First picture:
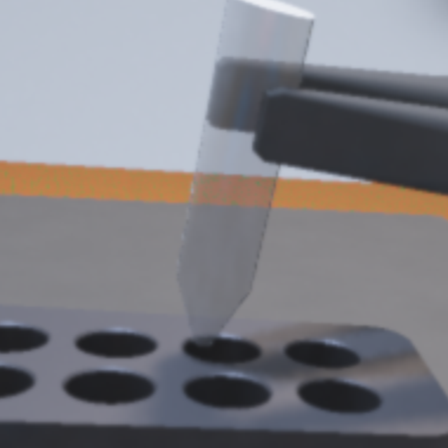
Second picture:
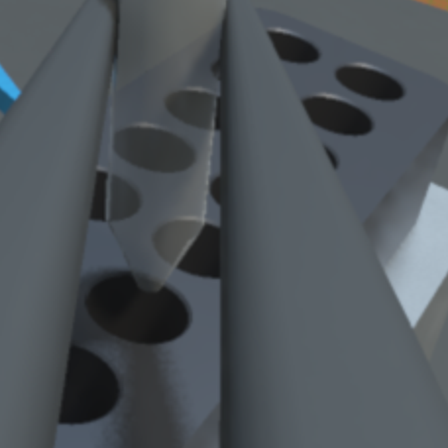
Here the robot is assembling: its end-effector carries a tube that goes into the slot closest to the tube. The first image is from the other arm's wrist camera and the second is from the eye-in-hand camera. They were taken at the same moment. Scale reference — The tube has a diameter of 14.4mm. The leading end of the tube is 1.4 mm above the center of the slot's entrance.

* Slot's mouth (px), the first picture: x=221, y=348
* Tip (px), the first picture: x=201, y=341
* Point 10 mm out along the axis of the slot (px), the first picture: x=224, y=299
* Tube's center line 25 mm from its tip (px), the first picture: x=227, y=219
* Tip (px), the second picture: x=149, y=283
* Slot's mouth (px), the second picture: x=138, y=306
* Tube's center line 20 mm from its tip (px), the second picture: x=158, y=176
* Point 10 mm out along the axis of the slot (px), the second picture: x=152, y=251
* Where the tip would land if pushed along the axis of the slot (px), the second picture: x=147, y=291
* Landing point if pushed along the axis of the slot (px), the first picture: x=201, y=348
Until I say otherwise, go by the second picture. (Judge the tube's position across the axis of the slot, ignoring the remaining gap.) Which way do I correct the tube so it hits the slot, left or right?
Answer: left
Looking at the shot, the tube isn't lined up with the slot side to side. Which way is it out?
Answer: Right
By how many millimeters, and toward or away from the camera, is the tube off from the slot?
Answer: 4.1 mm away from the camera.
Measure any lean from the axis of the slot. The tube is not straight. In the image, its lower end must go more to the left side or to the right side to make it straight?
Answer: left
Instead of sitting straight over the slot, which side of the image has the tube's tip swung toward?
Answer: Right
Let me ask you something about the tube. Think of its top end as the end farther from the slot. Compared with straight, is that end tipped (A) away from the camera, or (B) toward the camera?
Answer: B
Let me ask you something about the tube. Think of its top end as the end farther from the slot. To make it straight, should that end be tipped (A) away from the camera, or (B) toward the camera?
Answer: A
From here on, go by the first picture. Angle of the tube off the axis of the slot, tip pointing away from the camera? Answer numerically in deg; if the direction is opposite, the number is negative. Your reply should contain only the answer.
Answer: 4.9
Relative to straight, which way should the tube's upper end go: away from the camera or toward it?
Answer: Its upper end should go away from the camera.
